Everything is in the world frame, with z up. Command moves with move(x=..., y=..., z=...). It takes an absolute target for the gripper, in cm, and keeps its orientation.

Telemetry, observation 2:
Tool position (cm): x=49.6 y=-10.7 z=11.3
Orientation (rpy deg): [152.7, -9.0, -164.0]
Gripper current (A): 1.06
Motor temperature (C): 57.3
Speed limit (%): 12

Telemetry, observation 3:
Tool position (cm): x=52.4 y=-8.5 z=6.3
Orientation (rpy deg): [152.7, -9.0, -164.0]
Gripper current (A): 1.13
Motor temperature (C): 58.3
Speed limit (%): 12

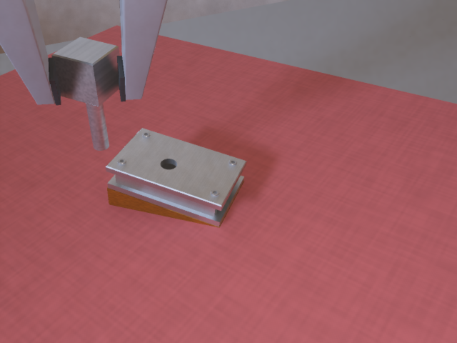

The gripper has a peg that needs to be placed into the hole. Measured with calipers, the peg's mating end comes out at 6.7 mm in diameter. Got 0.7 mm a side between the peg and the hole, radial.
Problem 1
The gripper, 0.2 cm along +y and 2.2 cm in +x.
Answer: move(x=54.6, y=-8.3, z=6.3)
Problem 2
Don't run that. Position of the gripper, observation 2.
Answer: x=49.6 y=-10.7 z=11.3
